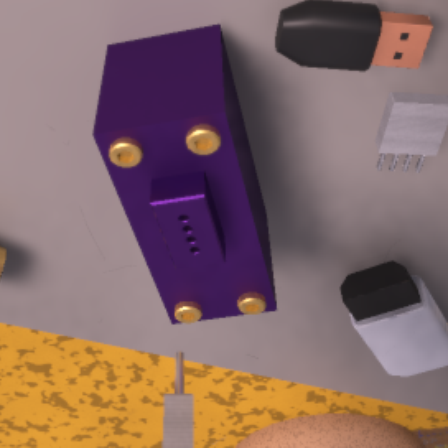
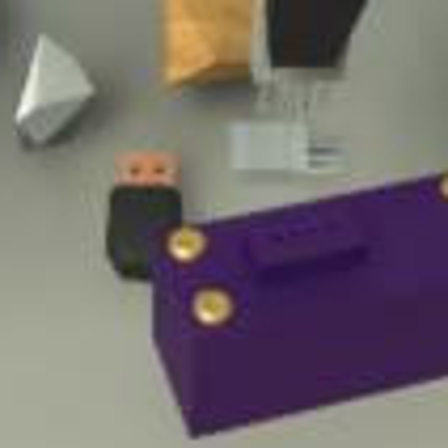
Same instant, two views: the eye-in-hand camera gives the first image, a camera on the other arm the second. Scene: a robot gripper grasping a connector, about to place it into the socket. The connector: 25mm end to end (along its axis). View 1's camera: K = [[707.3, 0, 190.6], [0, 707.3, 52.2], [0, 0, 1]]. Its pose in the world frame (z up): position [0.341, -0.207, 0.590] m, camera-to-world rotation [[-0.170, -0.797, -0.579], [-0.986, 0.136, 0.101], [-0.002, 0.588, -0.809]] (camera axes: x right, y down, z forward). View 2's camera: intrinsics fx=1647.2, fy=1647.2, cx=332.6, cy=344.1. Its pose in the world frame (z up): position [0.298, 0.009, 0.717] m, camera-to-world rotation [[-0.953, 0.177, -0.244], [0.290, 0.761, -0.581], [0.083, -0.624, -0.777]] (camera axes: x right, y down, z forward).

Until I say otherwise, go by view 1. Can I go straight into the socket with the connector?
No. Twist the connector 13° counterclockwise, as seen from its rear end. Move the connector 1.5 mm right and 4.5 mm farther from the camera. Then slide it straight in.
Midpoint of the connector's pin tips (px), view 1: (180, 370)
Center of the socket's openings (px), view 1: (189, 234)
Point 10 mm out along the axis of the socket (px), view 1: (189, 274)
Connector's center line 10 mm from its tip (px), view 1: (179, 431)
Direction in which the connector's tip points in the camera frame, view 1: [0.00, -0.61, 0.79]
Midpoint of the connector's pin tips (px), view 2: (293, 107)
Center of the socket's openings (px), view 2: (305, 230)
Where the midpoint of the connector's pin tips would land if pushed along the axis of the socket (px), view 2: (281, 237)
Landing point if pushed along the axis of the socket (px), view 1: (182, 220)
